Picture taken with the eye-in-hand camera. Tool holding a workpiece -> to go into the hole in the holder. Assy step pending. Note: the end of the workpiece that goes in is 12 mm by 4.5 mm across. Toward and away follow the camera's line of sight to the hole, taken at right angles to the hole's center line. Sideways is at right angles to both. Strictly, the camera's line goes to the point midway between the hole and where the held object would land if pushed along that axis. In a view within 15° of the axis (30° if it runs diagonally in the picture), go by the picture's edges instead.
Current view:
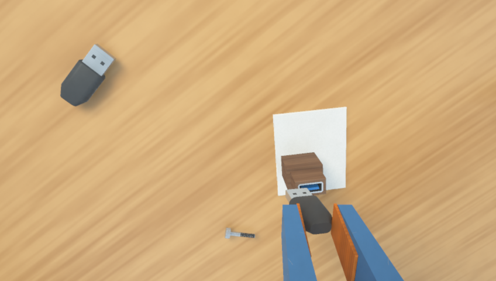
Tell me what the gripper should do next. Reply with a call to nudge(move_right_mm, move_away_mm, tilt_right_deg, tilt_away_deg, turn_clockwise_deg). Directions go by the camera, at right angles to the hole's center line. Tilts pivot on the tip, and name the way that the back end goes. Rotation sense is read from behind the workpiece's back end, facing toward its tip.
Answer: nudge(8.1, 4.5, -6, 0, -5)

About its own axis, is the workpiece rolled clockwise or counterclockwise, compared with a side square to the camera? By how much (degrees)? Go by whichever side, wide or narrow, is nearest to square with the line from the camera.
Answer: Clockwise, 33°

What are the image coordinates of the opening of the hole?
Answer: (310, 188)

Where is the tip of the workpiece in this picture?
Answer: (296, 192)

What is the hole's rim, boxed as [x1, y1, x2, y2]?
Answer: [299, 182, 321, 193]

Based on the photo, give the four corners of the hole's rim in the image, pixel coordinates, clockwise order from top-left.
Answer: (299, 185), (321, 182), (321, 190), (299, 193)

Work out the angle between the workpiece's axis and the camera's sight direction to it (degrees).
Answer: 32°

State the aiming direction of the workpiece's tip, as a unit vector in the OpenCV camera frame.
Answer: [-0.19, -0.30, 0.93]

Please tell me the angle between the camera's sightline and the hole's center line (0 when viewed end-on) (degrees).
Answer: 32°

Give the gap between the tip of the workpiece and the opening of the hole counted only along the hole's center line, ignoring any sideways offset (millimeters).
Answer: 4.8 mm

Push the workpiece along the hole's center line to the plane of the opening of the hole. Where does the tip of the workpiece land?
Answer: (294, 188)

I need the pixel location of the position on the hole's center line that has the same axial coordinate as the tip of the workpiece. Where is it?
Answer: (313, 192)

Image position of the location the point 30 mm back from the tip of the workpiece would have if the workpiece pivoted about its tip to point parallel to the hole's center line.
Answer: (310, 224)
